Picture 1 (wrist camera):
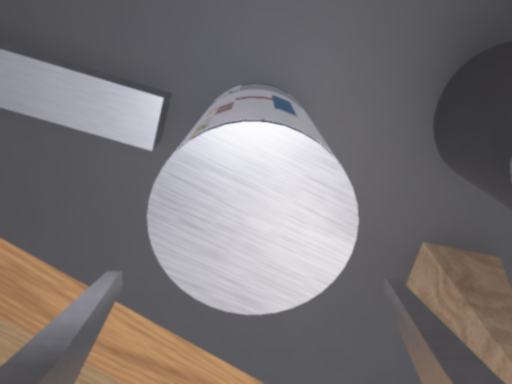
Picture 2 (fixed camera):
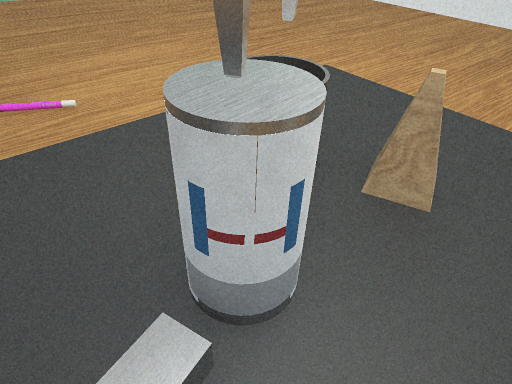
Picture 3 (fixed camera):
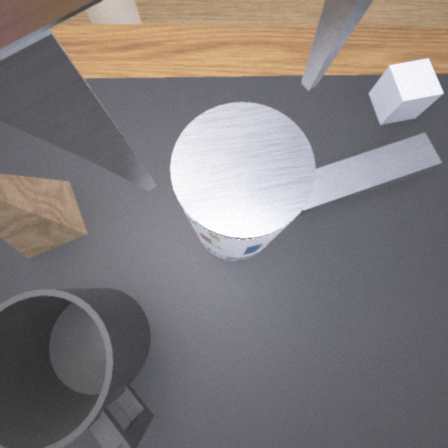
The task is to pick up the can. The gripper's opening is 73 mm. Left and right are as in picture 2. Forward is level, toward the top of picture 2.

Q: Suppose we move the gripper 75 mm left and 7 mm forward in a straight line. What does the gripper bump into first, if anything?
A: Nothing
